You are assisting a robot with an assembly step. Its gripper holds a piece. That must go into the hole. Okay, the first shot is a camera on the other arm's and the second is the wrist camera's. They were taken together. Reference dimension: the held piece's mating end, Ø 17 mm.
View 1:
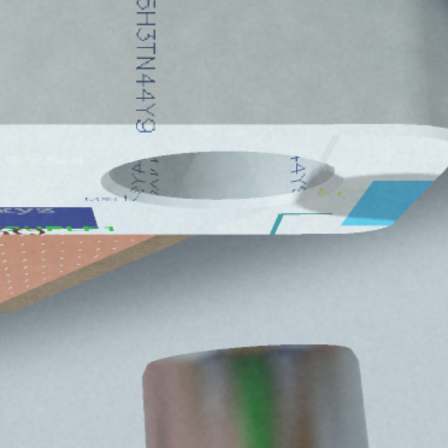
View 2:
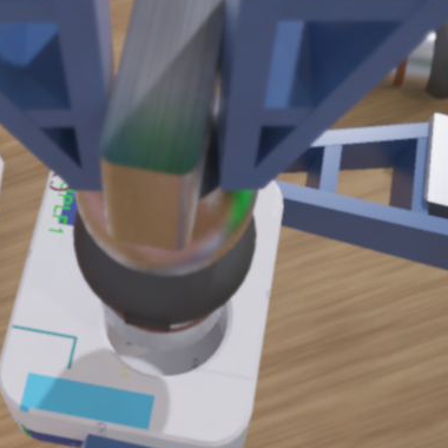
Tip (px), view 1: (249, 358)
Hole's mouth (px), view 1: (221, 183)
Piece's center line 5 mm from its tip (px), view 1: (254, 424)
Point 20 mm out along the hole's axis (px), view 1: (225, 435)
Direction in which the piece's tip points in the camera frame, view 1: [-0.07, -0.95, 0.32]
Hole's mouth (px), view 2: (165, 313)
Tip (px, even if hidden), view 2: (162, 291)
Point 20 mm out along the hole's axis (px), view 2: (165, 261)
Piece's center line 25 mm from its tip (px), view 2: (165, 226)
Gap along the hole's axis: 14 mm
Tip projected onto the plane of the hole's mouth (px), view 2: (163, 326)
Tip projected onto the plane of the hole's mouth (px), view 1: (245, 182)
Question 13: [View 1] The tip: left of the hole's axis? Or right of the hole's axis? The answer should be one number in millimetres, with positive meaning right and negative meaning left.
2
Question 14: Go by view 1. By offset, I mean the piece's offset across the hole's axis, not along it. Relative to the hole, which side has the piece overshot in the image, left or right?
Right
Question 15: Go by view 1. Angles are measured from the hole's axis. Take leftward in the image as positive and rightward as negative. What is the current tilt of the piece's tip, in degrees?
4°
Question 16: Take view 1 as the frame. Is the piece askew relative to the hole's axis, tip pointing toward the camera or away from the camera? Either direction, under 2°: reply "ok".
ok
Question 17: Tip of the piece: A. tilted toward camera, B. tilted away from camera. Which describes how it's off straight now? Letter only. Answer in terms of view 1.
B
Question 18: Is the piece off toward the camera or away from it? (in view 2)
toward
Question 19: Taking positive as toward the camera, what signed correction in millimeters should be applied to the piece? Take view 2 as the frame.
-2 mm
